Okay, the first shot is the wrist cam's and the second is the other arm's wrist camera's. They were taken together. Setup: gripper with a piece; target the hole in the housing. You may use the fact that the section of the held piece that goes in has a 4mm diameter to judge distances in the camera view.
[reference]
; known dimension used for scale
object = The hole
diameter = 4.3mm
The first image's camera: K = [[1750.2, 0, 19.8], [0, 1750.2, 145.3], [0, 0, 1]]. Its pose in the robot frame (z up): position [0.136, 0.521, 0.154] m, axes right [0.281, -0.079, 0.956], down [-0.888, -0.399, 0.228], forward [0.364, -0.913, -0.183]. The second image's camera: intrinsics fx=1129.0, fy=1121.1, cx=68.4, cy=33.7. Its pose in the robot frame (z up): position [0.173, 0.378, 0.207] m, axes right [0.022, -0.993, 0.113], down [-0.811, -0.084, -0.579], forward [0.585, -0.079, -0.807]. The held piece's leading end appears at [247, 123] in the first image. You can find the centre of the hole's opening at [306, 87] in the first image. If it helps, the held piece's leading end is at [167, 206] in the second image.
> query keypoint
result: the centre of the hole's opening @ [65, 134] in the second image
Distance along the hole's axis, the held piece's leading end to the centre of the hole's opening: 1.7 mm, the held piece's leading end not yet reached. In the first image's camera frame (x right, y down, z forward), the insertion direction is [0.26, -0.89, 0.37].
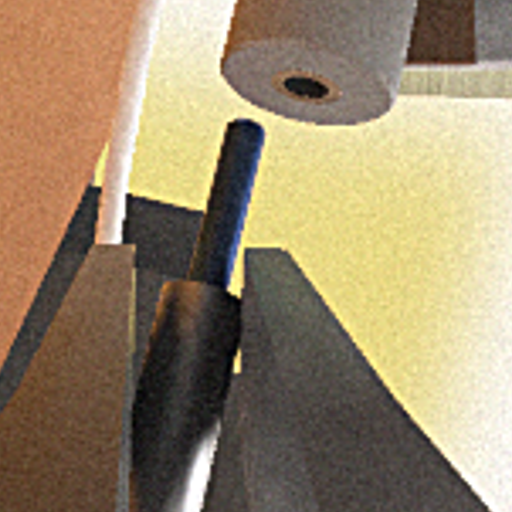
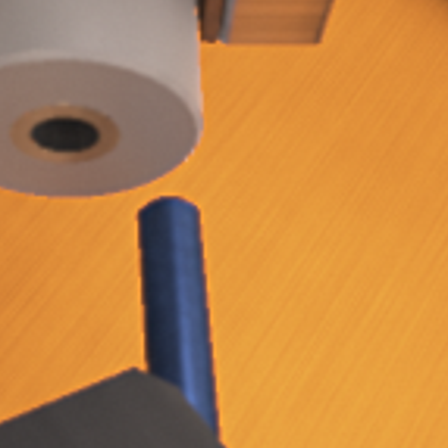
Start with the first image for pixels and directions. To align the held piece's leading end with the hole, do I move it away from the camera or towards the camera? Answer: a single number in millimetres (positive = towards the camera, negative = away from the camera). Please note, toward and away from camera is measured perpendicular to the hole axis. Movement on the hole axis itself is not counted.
7.3
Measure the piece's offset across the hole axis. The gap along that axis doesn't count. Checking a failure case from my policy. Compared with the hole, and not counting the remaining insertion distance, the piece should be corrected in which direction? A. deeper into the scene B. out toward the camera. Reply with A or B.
B
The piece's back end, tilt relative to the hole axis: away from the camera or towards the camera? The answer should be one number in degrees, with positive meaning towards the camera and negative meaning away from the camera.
-2
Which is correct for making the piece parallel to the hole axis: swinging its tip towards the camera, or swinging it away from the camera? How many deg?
Away, 2 deg
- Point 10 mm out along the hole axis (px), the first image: [283, 183]
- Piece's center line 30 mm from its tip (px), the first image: [175, 419]
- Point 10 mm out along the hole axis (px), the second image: [61, 289]
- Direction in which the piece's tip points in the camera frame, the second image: [-0.01, -0.80, 0.59]
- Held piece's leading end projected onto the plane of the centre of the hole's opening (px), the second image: [166, 182]
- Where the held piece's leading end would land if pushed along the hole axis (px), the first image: [251, 108]
